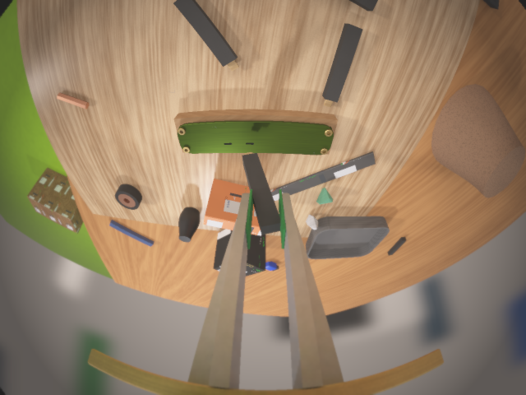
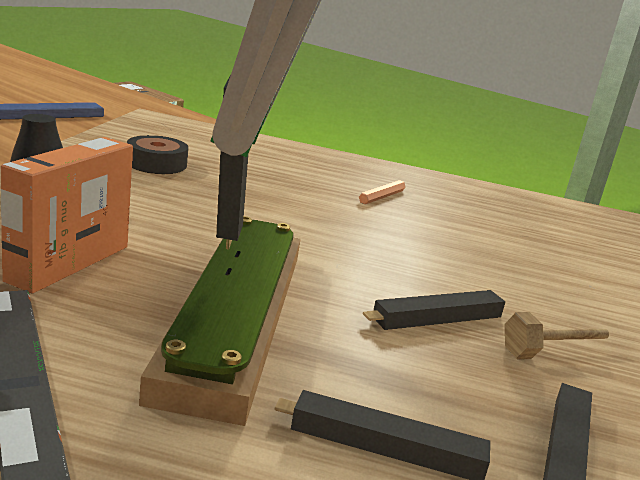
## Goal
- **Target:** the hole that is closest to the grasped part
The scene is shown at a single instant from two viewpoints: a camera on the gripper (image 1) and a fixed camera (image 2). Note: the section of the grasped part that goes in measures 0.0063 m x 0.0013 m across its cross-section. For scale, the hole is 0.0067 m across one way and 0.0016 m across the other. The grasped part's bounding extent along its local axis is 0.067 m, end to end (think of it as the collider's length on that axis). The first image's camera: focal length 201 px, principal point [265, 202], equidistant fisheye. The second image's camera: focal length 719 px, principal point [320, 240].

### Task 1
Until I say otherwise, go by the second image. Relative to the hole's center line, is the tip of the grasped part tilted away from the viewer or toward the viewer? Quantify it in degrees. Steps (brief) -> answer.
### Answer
If it were straight, the grasped part would be seen about 66° from end-on
It's seen about 52° from end-on
Its rear end leans 66 - 52 = 14° toward the viewer, so its tip points away from the viewer
So: 14 deg away

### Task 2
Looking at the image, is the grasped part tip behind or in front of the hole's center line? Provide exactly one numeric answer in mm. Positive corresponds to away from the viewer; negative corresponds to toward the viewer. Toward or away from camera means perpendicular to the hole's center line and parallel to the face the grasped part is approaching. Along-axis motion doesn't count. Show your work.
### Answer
The second image: tip at [228, 244], hole at [228, 271]
The first image: tip at [248, 153], hole at [249, 143]
Let g be the gap along the axis, d the offset away from the second image's camera, and s the offset to the right in the second image
s ≈ -1.1 mm
In the second image it looks 10.3 mm out along the axis: 0.9 g + 0.44 d = 10.3
In the first image it looks -0.3 mm across the axis (right is positive): -0.96 d - 0.28 s = -0.3
Solving: g = 11.1 mm, d = 0.6 mm
So: +0.6

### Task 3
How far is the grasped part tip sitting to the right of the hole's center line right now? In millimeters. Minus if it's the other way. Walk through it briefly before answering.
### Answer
Tip at [228, 244], hole at [228, 271]
Gap along the axis ≈ 11.1 mm
Pushed straight in, it lands at [225, 270]
Its miss has a component of 2.9 px to the left
Scale that way ≈ 2.58 px/mm
Offset = 2.9 / 2.58 = 1.1 mm
So: -1.1
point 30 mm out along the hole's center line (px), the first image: [247, 168]
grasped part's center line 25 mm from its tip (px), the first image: [255, 175]
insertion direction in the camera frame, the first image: [0.00, -0.77, 0.64]
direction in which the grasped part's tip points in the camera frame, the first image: [-0.24, -0.75, 0.62]
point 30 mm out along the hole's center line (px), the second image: [237, 200]
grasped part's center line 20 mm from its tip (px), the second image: [231, 201]
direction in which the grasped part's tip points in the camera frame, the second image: [-0.13, 0.79, 0.59]
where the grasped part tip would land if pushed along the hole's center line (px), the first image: [249, 145]
